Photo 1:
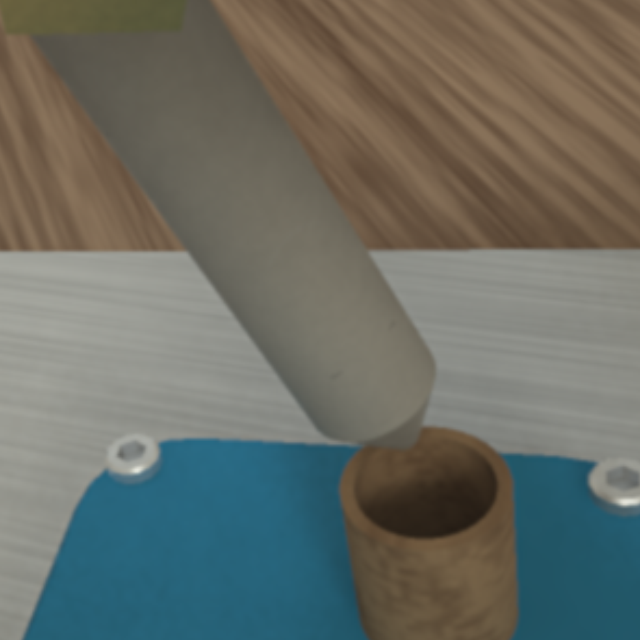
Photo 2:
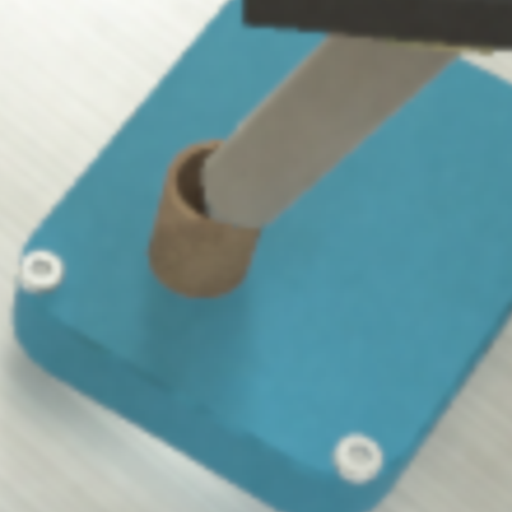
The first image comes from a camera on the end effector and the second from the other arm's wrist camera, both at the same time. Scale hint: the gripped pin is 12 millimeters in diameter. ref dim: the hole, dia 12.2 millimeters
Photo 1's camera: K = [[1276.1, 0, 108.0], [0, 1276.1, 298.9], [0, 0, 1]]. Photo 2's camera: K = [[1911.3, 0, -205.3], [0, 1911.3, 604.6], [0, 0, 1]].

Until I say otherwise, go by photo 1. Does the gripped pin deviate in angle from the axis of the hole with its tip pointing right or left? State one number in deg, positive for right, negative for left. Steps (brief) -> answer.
Tip at [405, 439]
30 mm back along its center line: [245, 202]
If it were straight, that would be at [375, 159]
The difference has a component of 133.7 px left
At about 13.05 px/mm, that's 133.7 / 13.05 = 10.2 mm
Its top leans asin(10.2 / 30) = 20° that way, so its tip points right
Answer: 20

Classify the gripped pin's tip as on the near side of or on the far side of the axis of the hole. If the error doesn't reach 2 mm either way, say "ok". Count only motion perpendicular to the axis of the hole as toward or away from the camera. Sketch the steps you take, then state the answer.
Photo 1: tip at [405, 439], hole at [424, 485]
Photo 2: tip at [215, 212], hole at [220, 183]
Let g be the gap along the axis, d the offset away from photo 1's camera, and s the offset to the right in photo 1
s ≈ -1.2 mm
In photo 1 it looks 4.2 mm out along the axis: 0.69 g + 0.73 d + 0.01 s = 4.2
In photo 2 it looks -3.8 mm out along the axis: 0.63 g - 0.77 d + 0.11 s = -3.8
Solving: g = 0.6 mm, d = 5.2 mm
Answer: far side

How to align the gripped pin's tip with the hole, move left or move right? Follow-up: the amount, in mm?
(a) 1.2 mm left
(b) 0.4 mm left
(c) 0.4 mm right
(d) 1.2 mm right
d
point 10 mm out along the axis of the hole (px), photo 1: [416, 401]
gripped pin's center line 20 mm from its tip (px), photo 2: [296, 136]
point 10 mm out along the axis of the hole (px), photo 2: [234, 136]
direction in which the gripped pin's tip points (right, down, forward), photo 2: [-0.31, 0.29, 0.91]
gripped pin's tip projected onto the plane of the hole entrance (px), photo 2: [214, 215]
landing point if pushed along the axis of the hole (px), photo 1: [406, 443]

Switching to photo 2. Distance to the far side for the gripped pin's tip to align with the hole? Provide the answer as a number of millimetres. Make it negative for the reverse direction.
5.4
